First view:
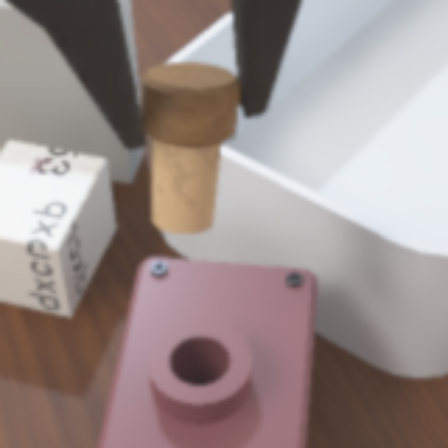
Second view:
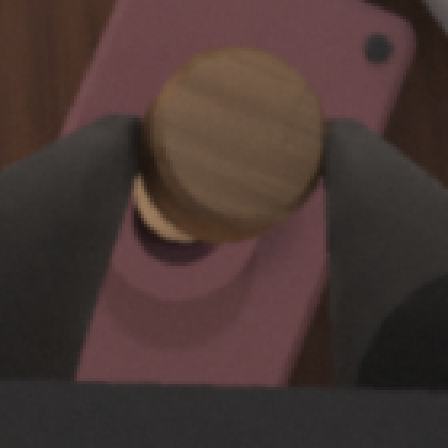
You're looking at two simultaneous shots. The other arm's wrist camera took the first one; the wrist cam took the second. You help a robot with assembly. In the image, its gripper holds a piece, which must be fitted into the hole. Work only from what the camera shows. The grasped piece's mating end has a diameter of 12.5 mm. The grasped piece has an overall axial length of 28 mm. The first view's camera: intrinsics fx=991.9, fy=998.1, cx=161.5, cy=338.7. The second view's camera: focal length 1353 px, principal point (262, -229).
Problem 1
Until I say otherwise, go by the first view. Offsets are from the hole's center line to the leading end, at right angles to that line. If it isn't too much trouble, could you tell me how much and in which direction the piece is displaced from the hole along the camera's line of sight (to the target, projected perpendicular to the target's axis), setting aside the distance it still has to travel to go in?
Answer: 8.3 mm away from the camera
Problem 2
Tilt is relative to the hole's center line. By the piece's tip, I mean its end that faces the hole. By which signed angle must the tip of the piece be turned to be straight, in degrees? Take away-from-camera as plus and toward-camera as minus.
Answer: +20°
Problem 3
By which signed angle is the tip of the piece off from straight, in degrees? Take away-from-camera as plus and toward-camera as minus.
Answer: -20°
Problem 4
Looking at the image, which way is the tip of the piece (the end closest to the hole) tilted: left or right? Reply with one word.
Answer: left
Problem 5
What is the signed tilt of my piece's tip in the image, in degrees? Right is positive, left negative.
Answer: -6°
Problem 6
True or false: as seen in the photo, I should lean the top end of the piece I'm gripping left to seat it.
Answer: True
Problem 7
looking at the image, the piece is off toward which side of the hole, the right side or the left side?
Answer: the left side
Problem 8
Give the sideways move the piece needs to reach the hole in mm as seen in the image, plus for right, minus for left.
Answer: +1.9 mm
